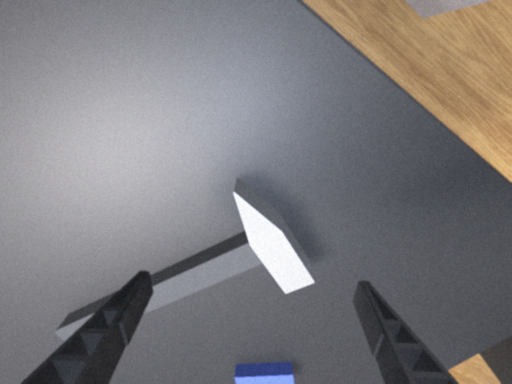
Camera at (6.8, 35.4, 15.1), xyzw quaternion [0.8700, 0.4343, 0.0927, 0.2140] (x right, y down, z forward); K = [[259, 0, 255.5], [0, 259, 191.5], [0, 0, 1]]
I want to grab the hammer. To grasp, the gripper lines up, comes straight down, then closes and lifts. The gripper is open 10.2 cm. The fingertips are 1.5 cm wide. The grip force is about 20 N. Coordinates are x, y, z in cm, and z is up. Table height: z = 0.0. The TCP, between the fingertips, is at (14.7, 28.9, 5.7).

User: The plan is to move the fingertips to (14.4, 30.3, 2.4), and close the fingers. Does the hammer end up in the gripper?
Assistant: No.

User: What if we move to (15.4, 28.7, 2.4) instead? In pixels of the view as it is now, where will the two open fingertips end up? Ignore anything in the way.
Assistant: (177, 250) and (340, 258)

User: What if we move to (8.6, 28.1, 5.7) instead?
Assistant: (33, 206) and (270, 216)

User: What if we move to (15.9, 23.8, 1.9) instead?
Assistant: (136, 283) and (280, 289)
